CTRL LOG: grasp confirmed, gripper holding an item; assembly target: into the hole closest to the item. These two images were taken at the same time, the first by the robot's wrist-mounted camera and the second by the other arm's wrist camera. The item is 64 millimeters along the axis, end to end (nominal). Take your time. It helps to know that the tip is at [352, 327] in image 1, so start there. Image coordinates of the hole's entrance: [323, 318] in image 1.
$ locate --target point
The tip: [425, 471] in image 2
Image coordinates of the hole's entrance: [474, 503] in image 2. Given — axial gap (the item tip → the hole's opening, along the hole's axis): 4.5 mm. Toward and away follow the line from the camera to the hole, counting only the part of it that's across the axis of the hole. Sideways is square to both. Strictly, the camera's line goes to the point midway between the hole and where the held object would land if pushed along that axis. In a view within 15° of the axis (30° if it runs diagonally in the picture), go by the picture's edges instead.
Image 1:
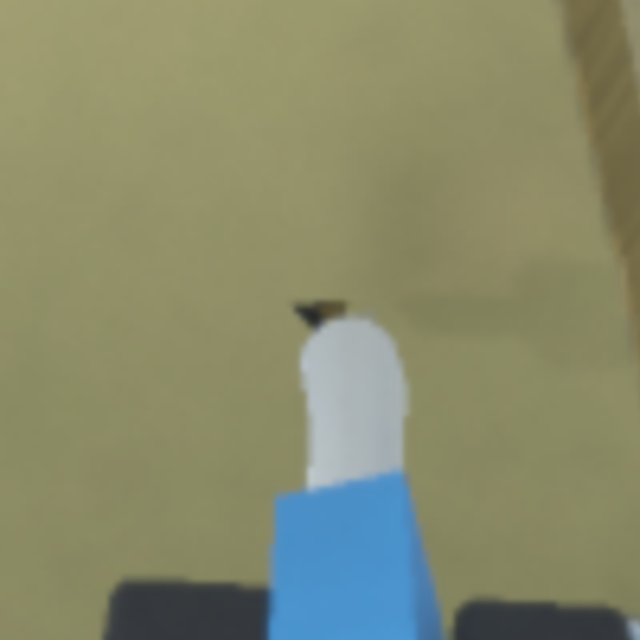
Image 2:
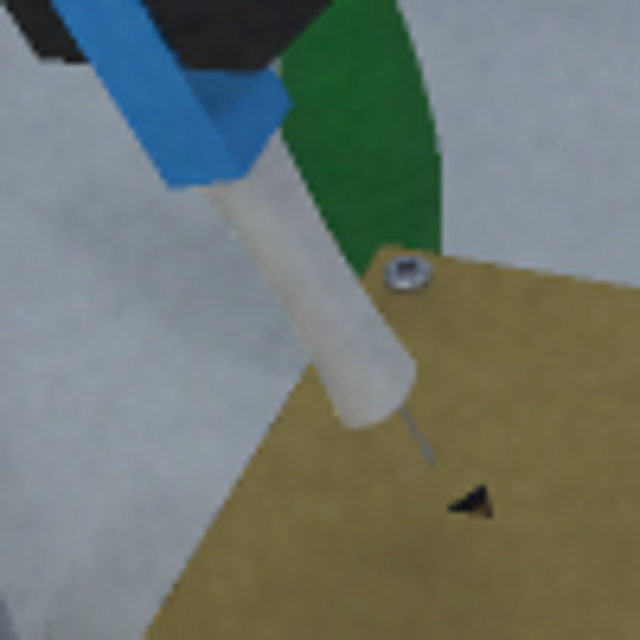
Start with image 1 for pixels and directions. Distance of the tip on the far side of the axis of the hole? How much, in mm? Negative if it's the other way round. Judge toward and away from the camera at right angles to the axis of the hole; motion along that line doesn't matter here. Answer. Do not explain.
-3.8

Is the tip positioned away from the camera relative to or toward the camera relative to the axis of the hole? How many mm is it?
Toward, 3.8 mm

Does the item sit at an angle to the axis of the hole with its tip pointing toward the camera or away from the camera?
Away

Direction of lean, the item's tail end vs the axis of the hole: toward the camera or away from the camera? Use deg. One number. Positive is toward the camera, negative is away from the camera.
+15.7

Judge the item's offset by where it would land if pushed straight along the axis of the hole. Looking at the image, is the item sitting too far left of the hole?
No

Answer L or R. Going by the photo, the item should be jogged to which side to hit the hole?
L

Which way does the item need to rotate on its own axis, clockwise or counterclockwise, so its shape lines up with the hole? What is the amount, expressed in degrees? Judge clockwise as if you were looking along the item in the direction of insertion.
Can't tell exactly from this view: somewhere between 33.0 deg clockwise and 5.0 deg counterclockwise. A closer look or another angle would help.
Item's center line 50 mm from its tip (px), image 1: [361, 623]
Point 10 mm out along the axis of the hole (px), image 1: [282, 375]
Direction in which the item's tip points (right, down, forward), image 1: [0.07, -0.33, 0.94]
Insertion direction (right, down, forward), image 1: [0.38, -0.42, 0.82]
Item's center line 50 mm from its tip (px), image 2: [184, 68]
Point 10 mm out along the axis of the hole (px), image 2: [465, 431]
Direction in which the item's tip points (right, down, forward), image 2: [0.36, 0.73, 0.58]
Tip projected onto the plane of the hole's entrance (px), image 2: [430, 503]
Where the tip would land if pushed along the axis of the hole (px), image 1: [369, 302]

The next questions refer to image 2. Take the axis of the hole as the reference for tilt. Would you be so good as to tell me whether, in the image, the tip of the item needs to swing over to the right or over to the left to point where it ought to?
It needs to swing 18.5° over to the left.

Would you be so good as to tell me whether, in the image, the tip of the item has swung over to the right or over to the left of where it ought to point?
It has swung 18.5° over to the right.
